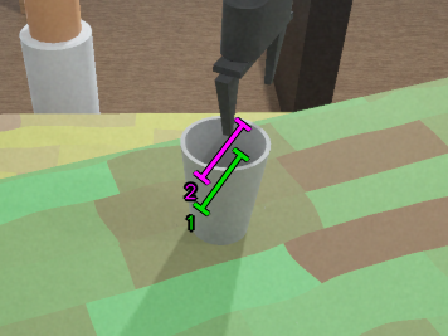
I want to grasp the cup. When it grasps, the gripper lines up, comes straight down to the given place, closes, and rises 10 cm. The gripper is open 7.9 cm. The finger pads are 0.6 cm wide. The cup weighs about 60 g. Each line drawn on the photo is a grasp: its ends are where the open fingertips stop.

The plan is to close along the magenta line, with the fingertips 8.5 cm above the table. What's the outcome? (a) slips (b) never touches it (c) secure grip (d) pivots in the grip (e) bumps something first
c
